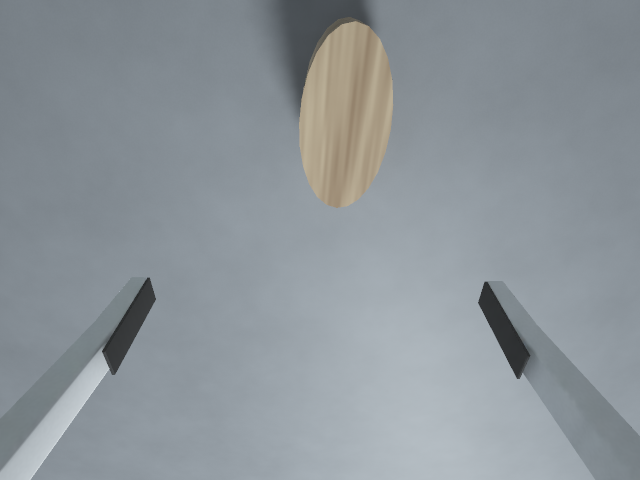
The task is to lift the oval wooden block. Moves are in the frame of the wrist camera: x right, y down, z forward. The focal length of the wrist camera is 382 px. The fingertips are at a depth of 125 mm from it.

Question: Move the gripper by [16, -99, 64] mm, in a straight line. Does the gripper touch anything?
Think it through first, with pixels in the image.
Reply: Path of the gripper's tip: [317, 290] to [350, 73]
Height above the table: 139 mm to 32 mm
Nothing is in the way.
Answer: No

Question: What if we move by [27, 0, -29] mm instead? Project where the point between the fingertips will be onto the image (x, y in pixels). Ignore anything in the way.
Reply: [426, 305]

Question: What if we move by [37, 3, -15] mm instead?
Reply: [446, 307]

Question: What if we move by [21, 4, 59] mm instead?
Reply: [361, 282]

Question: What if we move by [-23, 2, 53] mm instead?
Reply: [268, 279]

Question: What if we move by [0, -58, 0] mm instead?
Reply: [317, 111]

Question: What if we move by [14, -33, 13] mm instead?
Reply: [357, 193]

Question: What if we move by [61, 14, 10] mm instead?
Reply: [491, 327]

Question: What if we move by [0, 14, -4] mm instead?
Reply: [317, 337]
